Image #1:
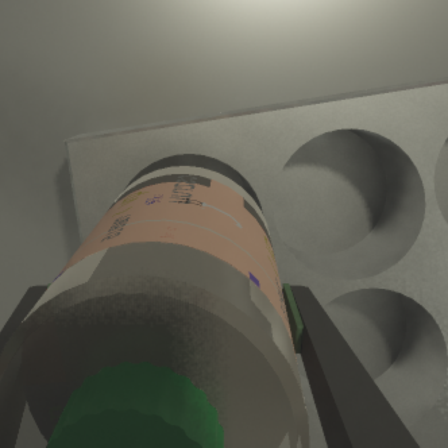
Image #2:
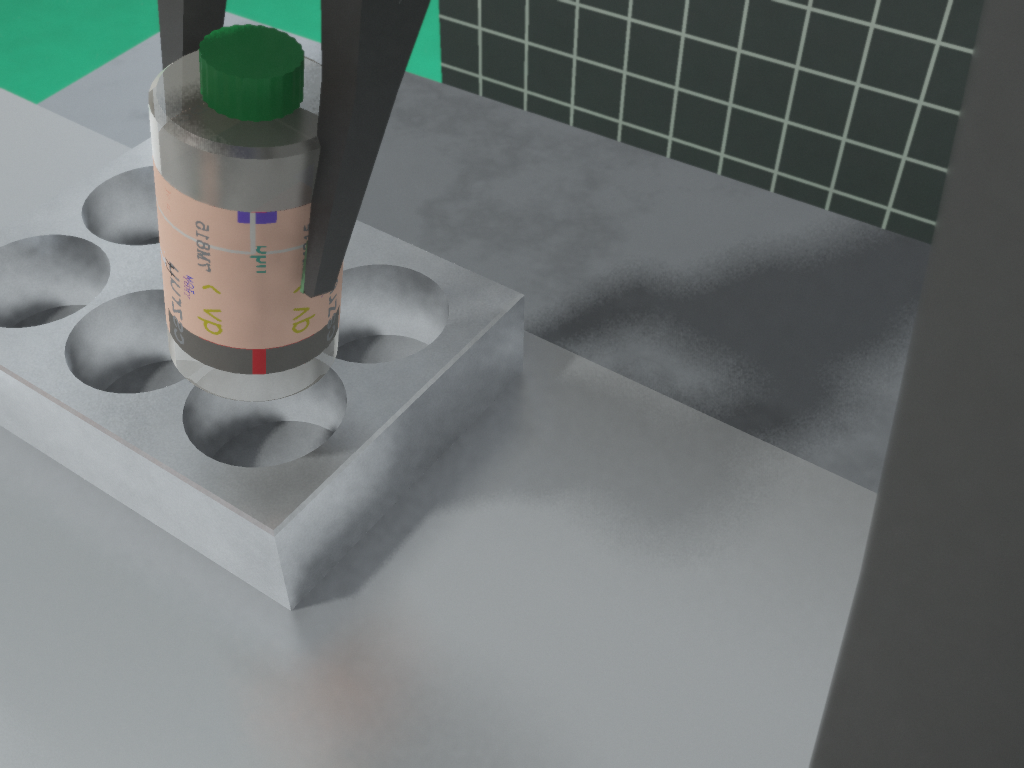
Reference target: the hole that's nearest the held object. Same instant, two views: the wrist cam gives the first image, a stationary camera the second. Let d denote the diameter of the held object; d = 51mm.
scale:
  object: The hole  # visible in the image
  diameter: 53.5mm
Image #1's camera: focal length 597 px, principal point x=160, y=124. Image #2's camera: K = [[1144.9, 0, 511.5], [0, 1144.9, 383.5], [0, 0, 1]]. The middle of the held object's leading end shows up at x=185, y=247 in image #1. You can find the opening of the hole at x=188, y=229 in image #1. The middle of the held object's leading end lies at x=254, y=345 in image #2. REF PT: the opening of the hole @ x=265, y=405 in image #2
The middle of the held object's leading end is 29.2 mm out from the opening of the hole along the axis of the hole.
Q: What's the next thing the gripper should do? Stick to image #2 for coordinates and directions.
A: Tilt the held object's back end 8 degrees to the left and 3 degrees further from the camera, pivoting on its leading end. Shift the held object 2 mm further from the camera. Then slide it straight in.
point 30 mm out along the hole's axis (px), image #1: x=193, y=250
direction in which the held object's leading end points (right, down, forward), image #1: [0.12, -0.12, 0.99]
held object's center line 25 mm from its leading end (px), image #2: x=254, y=285
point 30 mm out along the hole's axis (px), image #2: x=251, y=338
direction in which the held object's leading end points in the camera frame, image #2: [-0.15, 0.69, 0.71]
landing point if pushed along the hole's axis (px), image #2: x=268, y=410
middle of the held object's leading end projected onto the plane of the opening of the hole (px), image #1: x=182, y=227
